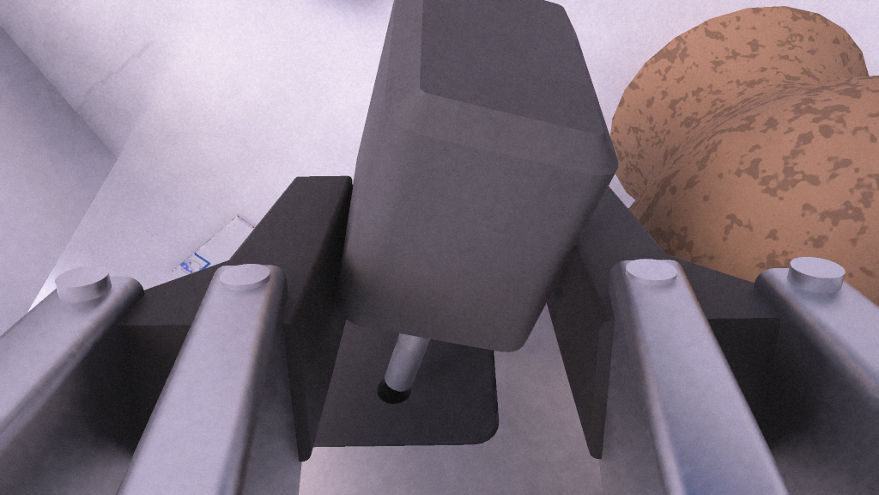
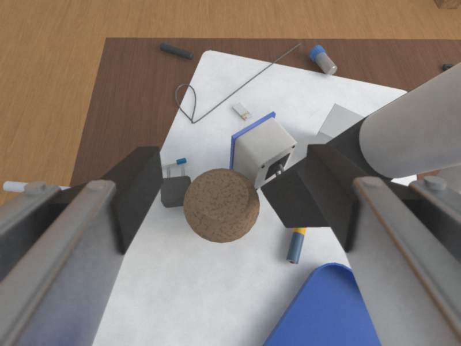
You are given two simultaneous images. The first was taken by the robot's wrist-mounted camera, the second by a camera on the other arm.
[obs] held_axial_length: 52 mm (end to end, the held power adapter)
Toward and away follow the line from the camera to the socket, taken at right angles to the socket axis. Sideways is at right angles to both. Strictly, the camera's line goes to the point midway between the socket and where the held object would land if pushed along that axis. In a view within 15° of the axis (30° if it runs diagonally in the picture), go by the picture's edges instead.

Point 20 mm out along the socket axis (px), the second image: (288, 180)
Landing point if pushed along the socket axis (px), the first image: (401, 344)

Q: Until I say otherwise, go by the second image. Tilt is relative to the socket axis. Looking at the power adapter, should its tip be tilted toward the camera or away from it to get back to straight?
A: toward

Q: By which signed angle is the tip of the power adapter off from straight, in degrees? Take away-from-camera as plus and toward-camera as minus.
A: +7°
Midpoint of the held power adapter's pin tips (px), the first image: (400, 333)
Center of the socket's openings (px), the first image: (397, 342)
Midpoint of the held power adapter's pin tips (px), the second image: (278, 168)
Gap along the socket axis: 2.5 mm
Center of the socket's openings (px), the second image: (277, 167)

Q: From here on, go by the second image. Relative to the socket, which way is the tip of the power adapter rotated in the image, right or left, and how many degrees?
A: Right, 15 degrees

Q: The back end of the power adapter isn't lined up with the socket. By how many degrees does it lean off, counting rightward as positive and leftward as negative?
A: -15°
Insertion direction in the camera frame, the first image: [0.03, 0.75, 0.66]
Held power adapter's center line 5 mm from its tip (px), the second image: (279, 172)

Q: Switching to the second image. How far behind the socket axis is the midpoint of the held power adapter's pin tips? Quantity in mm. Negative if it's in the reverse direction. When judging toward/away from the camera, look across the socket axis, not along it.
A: -0.7

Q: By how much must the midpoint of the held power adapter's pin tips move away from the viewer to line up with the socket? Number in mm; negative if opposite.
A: 0.7
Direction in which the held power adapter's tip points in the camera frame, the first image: [-0.26, 0.72, 0.64]
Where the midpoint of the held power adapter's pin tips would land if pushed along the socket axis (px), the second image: (276, 167)
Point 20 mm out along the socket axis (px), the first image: (388, 250)

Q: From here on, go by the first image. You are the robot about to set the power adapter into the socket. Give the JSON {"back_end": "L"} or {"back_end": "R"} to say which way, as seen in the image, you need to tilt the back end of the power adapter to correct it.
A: {"back_end": "L"}

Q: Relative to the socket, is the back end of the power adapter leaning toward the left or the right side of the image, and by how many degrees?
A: Toward the right side, 17 degrees
